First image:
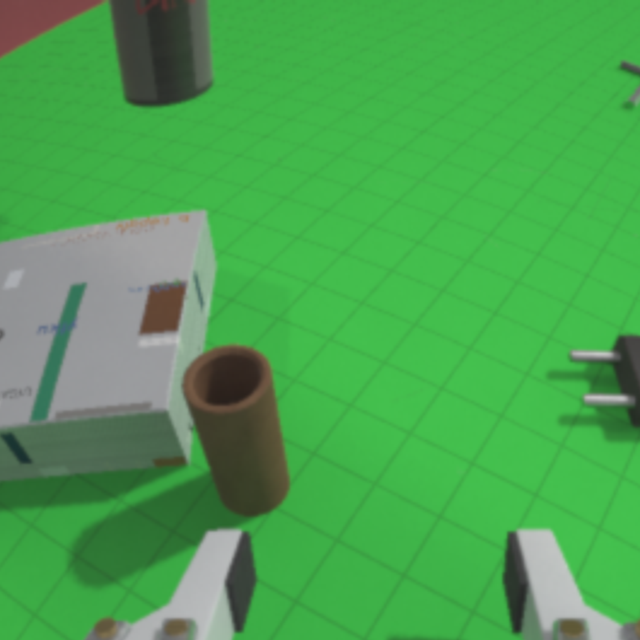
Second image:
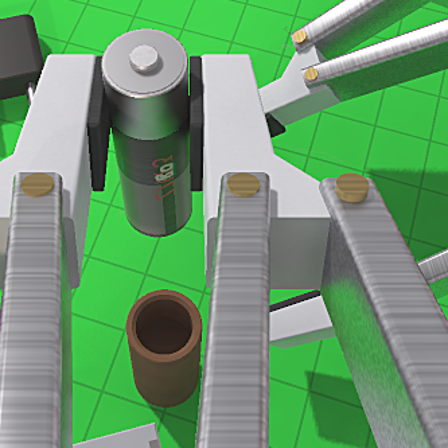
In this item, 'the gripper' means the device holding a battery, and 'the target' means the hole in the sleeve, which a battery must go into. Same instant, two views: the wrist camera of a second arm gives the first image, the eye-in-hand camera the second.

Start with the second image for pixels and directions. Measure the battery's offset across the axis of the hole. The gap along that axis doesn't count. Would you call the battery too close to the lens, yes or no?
No

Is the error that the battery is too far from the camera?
Yes

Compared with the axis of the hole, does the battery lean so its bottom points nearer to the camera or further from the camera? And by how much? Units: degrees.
2° nearer

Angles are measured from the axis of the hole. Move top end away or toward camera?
toward

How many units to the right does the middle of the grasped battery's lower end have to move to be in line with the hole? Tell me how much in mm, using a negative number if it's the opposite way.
0

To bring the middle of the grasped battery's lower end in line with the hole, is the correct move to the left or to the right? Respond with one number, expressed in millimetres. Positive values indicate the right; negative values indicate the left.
0
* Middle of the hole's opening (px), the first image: [226, 376]
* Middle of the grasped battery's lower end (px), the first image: [168, 90]
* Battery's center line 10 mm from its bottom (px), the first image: [162, 35]
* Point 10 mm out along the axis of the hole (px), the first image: [219, 347]
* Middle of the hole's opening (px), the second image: [164, 325]
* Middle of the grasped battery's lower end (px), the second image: [158, 207]
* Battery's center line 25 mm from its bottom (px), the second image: [152, 143]
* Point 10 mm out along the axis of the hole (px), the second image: [163, 313]
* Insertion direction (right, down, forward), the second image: [0.00, 0.53, 0.85]
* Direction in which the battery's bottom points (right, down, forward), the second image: [0.03, 0.56, 0.83]
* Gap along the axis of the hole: 73 mm
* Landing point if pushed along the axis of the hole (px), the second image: [163, 322]
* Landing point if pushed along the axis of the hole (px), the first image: [229, 376]
